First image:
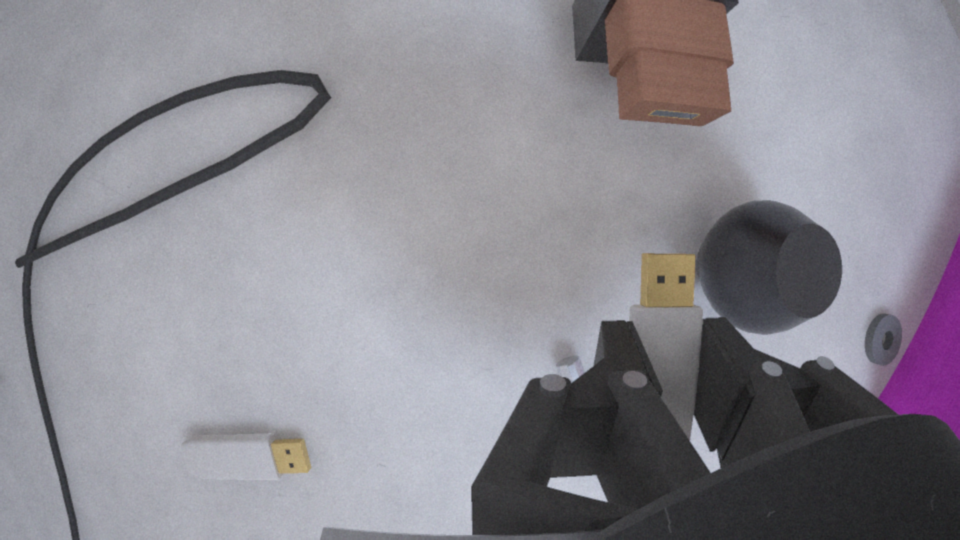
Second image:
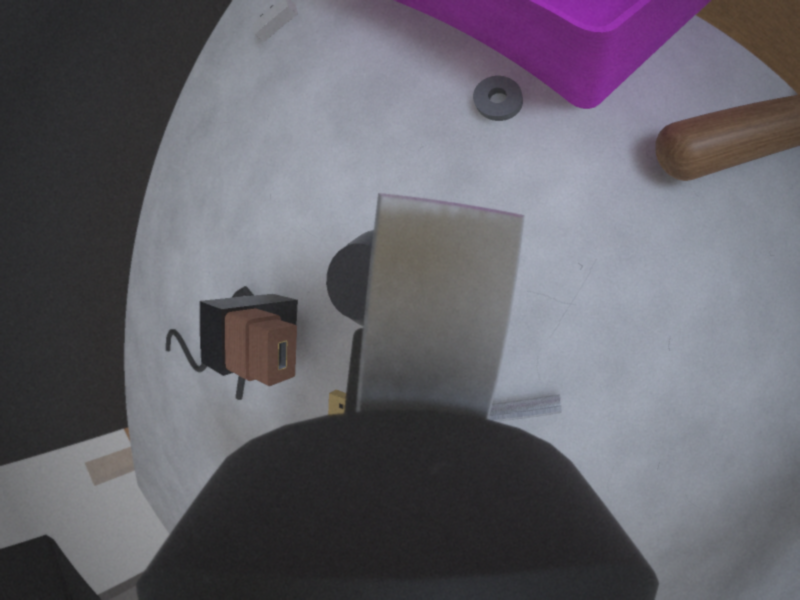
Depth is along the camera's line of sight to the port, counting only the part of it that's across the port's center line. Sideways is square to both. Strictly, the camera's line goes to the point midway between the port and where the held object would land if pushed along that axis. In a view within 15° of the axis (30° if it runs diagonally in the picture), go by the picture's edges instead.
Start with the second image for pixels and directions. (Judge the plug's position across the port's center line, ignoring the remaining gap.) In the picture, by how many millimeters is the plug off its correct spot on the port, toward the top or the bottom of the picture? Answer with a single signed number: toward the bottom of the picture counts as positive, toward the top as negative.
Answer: +11 mm
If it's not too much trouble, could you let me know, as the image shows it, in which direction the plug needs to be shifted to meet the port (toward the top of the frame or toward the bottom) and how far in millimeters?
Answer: Toward the top of the frame, 11 mm
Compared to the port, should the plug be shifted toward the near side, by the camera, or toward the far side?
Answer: Toward the far side, 5 mm.
